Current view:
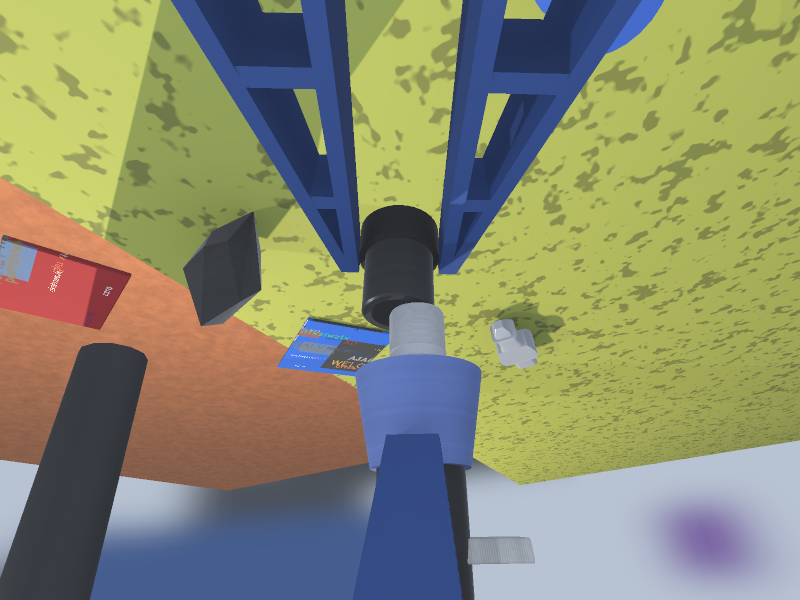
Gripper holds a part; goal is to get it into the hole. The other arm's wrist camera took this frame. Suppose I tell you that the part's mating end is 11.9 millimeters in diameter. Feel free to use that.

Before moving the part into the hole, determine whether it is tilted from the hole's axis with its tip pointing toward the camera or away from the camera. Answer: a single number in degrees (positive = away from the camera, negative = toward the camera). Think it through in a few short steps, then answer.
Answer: If it were straight, the part would be seen about 59° from end-on
It's seen about 64° from end-on
Its back end leans 64 - 59 = 5° away from the camera, so its tip points toward the camera
Final answer: -5
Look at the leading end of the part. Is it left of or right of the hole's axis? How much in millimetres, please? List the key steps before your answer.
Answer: Tip at (416, 314), hole at (398, 314)
Gap along the axis ≈ 0.6 mm
Pushed straight in, it lands at (416, 311)
Its miss has a component of 18.4 px right
Scale that way ≈ 4.49 px/mm
Offset = 18.4 / 4.49 = 4.1 mm
Final answer: right, 4.1 mm
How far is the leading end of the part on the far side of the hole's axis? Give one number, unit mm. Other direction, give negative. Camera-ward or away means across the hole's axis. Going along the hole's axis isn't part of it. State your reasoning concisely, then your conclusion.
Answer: Tip at (416, 314), hole at (398, 314)
Gap along the axis ≈ 0.6 mm
Pushed straight in, it lands at (416, 311)
Its miss has a component of 2.4 px toward the camera
Scale that way ≈ 2.29 px/mm
Offset = 2.4 / 2.29 = 1.0 mm
Final answer: -1.0
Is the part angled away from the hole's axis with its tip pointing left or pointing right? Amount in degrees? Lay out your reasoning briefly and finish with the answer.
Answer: Tip at (416, 314)
20 mm back along its center line: (418, 404)
If it were straight, that would be at (417, 402)
The difference has a component of 1.8 px right
At about 5.06 px/mm, that's 1.8 / 5.06 = 0.4 mm
Its back end leans asin(0.4 / 20) = 1° that way, so its tip points left
Final answer: left, 1 degree
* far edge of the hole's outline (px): (398, 327)
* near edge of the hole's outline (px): (397, 299)
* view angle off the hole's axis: 59 degrees
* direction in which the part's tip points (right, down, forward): [-0.01, -0.89, 0.45]
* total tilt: 5 degrees
